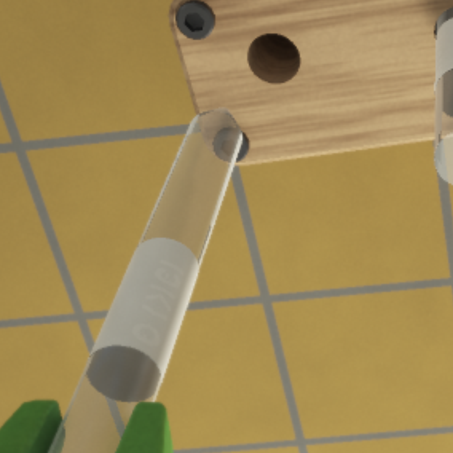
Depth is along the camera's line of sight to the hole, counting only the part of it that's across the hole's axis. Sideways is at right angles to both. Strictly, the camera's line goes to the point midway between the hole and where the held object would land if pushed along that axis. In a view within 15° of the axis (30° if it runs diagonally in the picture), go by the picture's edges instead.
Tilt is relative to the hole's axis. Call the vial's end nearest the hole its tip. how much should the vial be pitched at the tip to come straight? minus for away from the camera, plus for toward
-3°

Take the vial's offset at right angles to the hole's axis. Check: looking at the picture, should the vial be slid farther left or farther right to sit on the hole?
Farther right

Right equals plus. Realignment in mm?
5 mm

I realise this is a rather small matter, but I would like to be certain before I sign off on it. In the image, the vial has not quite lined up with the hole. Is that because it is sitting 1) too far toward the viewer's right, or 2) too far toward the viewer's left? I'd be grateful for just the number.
2

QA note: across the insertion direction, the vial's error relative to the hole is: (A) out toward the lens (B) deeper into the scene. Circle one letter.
B

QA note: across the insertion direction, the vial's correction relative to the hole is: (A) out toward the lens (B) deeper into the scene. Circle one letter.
A
